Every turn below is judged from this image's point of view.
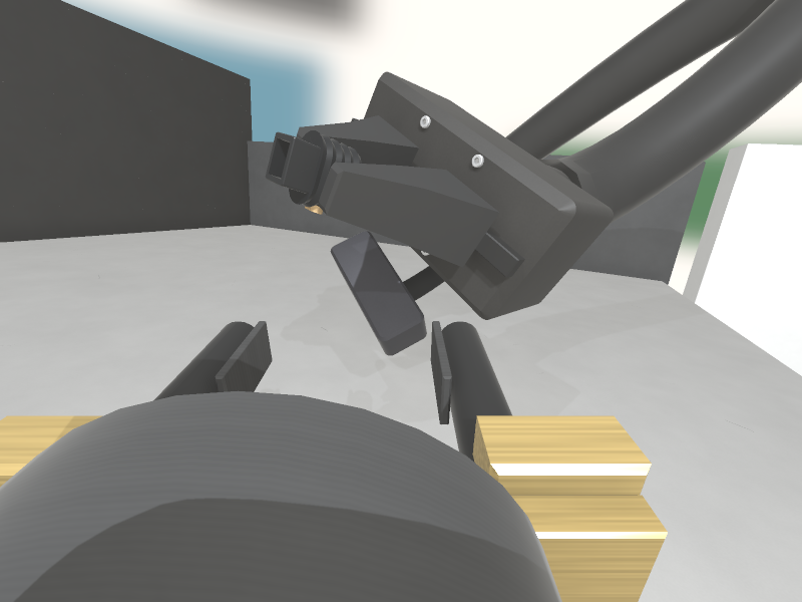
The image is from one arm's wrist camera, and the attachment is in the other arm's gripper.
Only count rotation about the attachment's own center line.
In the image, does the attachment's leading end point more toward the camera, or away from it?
Toward
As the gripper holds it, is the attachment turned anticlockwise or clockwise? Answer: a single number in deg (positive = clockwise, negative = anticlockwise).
-18
